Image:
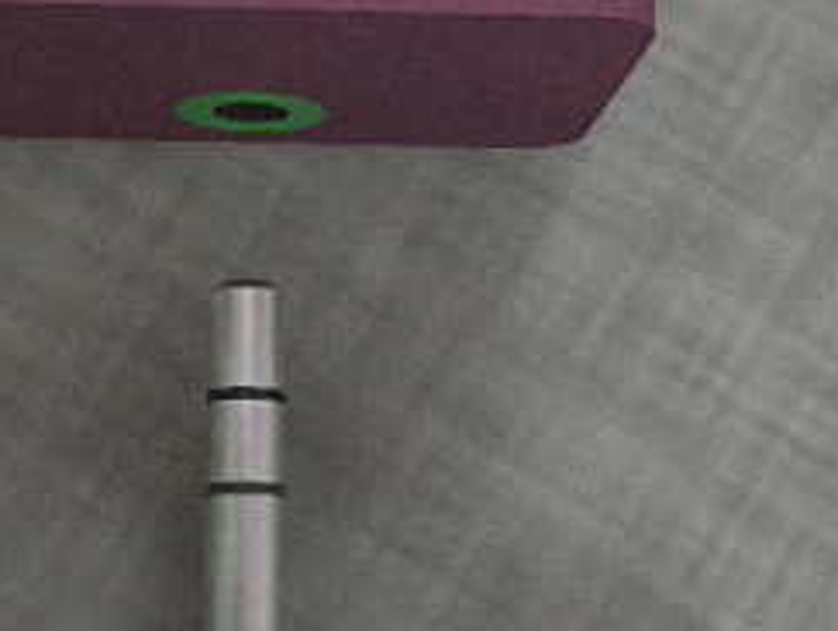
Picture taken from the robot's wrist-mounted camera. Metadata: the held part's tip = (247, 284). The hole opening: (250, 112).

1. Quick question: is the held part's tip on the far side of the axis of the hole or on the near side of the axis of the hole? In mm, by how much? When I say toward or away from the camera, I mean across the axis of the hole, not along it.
0 mm
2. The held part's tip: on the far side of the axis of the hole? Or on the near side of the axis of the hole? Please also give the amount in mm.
0 mm
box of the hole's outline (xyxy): [211, 101, 290, 122]
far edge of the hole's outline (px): (250, 122)
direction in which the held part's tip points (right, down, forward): [0.00, -0.98, 0.20]
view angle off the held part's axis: 77 degrees
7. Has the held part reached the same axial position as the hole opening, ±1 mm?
no
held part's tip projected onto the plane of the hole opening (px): (251, 112)
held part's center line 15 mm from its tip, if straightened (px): (243, 467)
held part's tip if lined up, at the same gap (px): (247, 284)
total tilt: 3 degrees
